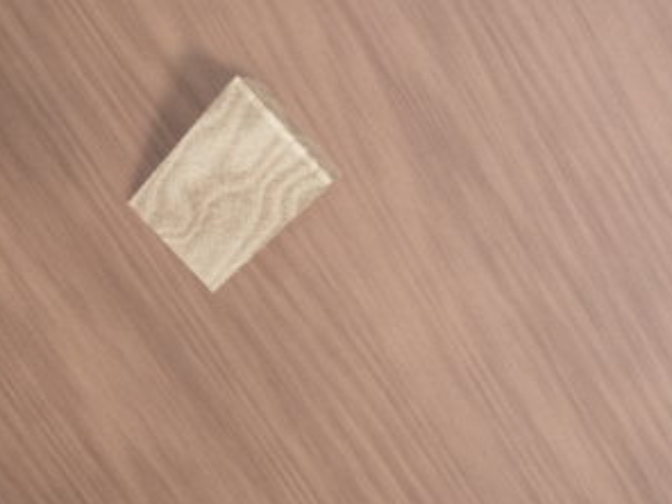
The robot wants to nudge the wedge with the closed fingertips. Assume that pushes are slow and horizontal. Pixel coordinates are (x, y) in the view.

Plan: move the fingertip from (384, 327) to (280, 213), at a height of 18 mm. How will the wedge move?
It slides along with almost no turn.
